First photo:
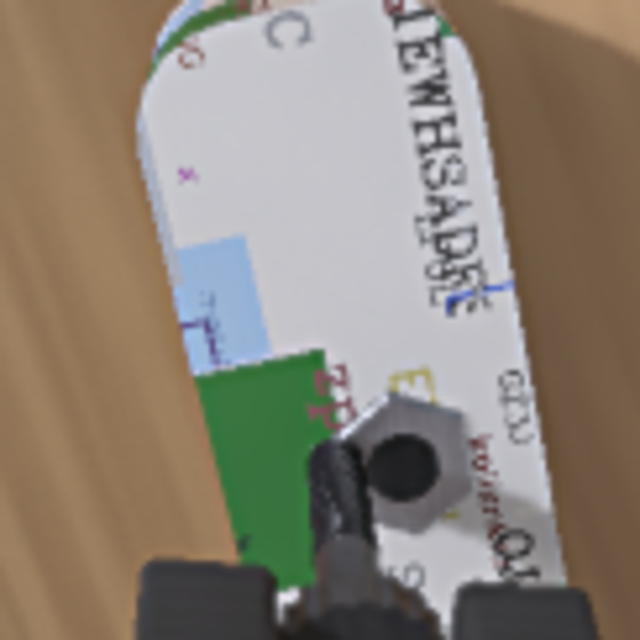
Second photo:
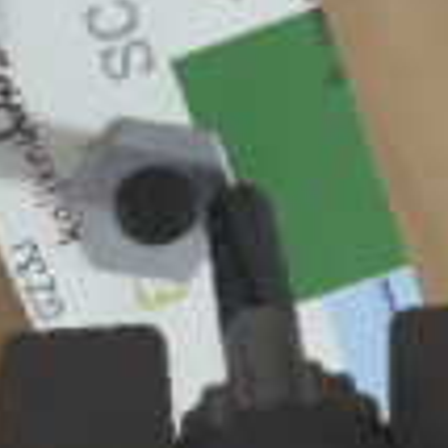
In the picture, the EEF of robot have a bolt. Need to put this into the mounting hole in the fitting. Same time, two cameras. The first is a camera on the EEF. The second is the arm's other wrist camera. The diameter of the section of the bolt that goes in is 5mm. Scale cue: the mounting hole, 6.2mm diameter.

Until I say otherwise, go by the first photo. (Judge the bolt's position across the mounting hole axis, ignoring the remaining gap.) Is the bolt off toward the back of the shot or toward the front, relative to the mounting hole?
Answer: Toward the front
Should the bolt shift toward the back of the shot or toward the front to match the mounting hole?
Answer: Toward the back
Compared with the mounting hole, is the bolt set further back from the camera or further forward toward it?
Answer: Further forward
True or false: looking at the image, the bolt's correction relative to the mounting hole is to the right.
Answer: True
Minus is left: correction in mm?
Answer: 5.5 mm
